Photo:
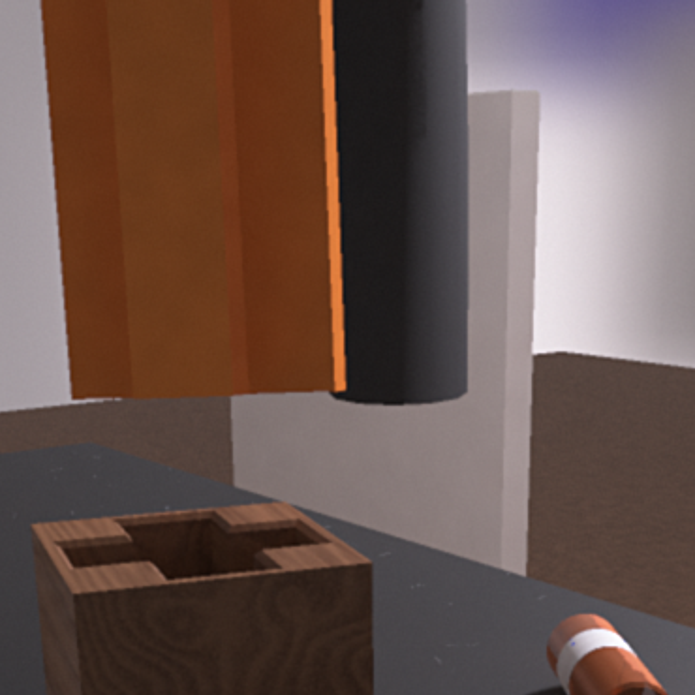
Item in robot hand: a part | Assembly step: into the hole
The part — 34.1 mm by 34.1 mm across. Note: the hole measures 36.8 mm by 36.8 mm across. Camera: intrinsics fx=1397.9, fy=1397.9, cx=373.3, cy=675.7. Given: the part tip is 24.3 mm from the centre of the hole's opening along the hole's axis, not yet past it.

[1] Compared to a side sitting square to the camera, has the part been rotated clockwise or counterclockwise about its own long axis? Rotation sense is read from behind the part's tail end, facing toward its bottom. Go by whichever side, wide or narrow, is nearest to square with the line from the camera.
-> clockwise
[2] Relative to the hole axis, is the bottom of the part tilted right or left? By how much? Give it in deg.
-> right, 1 degree
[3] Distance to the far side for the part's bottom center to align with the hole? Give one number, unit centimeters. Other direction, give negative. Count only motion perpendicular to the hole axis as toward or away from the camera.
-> +1.81
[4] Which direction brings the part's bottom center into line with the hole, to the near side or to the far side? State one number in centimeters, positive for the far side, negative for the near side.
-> +1.81
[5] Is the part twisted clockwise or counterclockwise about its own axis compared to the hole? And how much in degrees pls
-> clockwise, 25 degrees
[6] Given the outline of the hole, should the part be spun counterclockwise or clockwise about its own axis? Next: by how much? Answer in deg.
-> counterclockwise, 25 degrees
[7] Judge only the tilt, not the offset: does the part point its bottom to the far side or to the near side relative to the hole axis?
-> near side
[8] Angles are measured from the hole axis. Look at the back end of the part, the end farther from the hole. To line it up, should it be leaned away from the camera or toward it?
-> Toward it
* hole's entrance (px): [192, 542]
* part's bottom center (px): [211, 394]
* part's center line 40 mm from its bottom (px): [193, 69]
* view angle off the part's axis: 89 degrees
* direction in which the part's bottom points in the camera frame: [0.03, 0.98, 0.21]
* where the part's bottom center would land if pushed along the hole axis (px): [219, 573]
